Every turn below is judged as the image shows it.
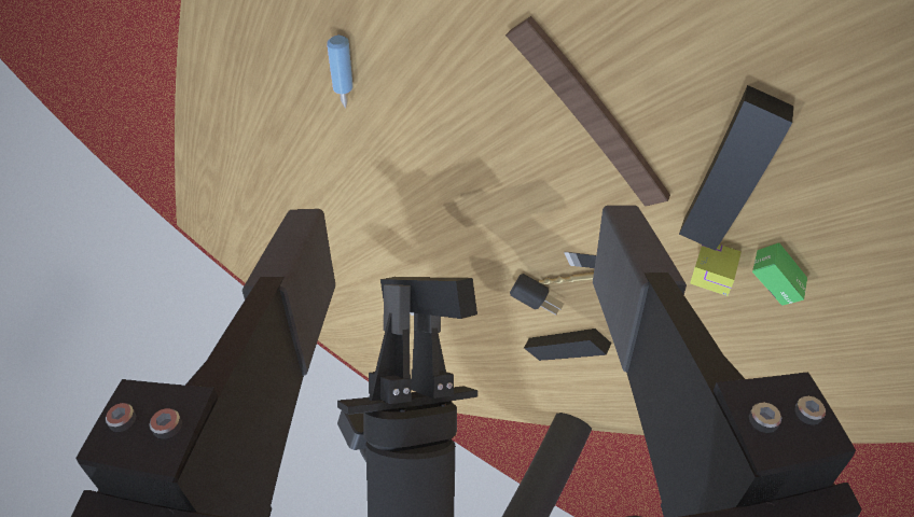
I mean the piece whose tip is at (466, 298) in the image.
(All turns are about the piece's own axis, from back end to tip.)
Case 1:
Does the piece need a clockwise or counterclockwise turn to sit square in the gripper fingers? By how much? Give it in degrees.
10.5 degrees clockwise
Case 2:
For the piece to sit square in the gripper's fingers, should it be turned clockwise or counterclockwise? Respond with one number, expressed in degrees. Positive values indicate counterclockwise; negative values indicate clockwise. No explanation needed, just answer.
-10.5
